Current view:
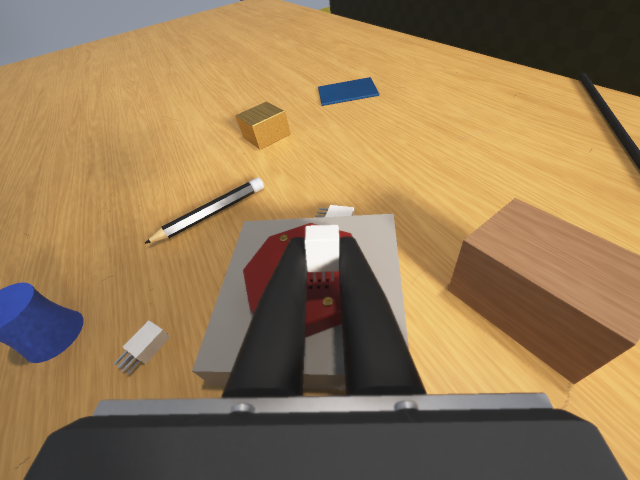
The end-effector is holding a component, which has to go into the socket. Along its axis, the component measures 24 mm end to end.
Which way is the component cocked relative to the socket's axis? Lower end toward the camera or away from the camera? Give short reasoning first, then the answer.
If it were straight, the component would be seen about 36° from end-on
It's seen about 40° from end-on
Its upper end leans 40 - 36 = 4° away from the camera, so its lower end points toward the camera
Answer: Toward
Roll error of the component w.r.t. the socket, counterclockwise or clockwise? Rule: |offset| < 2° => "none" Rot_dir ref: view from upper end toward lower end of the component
Counterclockwise
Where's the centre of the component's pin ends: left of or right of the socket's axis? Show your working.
Lower end at (323, 276), socket at (318, 283)
Gap along the axis ≈ 9.6 mm
Pushed straight in, it lands at (326, 289)
Its miss has a component of 6.1 px right
Scale that way ≈ 2.34 px/mm
Offset = 6.1 / 2.34 = 2.6 mm
Answer: Right
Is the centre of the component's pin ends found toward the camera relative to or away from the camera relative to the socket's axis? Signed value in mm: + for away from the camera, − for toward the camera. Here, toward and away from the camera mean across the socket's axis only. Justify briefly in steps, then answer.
Lower end at (323, 276), socket at (318, 283)
Gap along the axis ≈ 9.6 mm
Pushed straight in, it lands at (326, 289)
Its miss has a component of 8.0 px toward the camera
Scale that way ≈ 1.94 px/mm
Offset = 8.0 / 1.94 = 4.1 mm
Answer: -4.1
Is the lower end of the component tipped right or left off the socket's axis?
Left
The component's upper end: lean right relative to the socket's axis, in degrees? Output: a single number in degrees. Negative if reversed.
7
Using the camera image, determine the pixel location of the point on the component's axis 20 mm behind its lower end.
(322, 239)
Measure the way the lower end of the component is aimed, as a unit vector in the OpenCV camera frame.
[0.02, 0.72, 0.69]
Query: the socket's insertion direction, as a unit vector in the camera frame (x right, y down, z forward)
[0.13, 0.65, 0.75]
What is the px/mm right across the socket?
2.3
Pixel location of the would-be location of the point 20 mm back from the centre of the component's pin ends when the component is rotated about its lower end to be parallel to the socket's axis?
(315, 243)
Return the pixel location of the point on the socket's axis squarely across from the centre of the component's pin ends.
(315, 270)
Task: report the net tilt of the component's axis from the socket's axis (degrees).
8°
